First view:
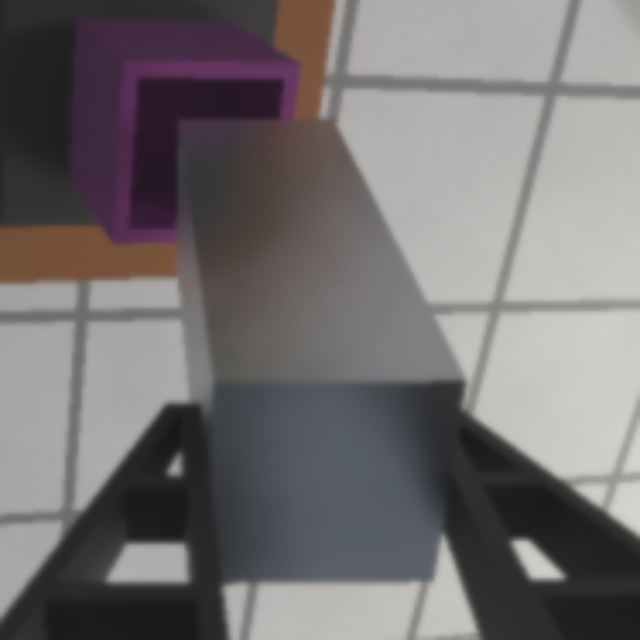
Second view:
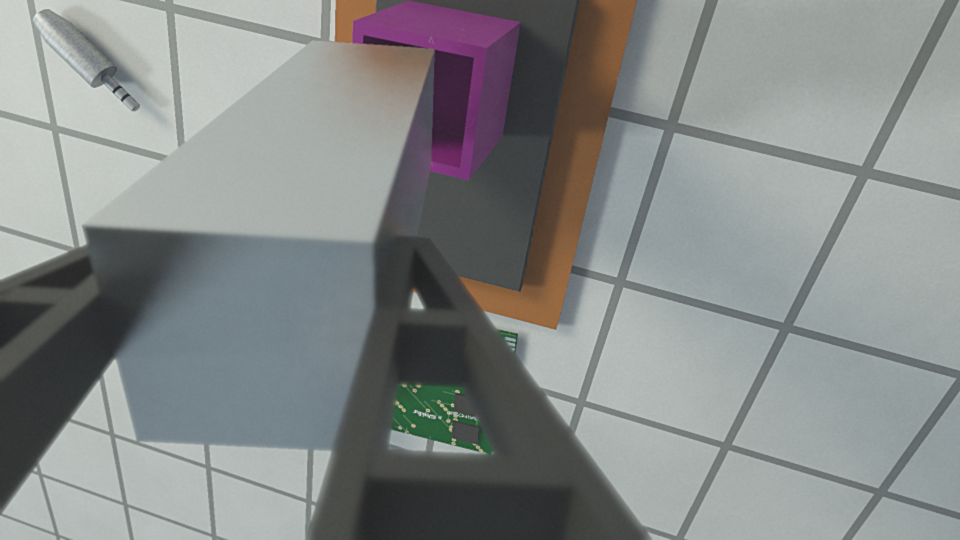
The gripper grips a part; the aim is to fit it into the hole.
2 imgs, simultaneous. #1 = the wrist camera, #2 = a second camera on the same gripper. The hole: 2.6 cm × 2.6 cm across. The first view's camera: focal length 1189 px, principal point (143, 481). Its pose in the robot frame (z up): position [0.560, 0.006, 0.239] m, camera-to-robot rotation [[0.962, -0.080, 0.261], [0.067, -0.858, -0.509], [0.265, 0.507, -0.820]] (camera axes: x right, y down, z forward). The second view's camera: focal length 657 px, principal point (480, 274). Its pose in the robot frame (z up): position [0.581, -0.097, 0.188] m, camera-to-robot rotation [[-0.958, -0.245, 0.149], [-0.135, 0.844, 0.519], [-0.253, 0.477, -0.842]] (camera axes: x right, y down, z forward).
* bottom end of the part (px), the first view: (252, 194)
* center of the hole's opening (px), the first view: (205, 155)
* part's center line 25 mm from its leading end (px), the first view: (267, 252)
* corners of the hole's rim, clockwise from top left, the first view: (137, 77), (284, 78), (266, 226), (128, 229)
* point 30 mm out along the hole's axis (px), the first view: (265, 211)
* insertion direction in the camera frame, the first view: [-0.26, -0.51, 0.82]
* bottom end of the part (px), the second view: (374, 105)
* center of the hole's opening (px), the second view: (413, 103)
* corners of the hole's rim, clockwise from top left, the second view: (363, 34), (474, 57), (459, 168), (358, 144)
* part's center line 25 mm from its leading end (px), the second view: (354, 142)
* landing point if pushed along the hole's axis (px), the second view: (398, 89)
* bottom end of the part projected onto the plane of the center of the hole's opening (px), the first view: (224, 169)
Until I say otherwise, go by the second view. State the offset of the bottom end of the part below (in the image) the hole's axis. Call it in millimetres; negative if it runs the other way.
-3.0
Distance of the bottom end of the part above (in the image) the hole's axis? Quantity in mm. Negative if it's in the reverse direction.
3.0
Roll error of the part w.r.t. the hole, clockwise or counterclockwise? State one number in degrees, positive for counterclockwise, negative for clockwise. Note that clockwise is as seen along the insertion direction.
4
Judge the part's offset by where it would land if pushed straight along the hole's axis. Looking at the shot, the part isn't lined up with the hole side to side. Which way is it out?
Left
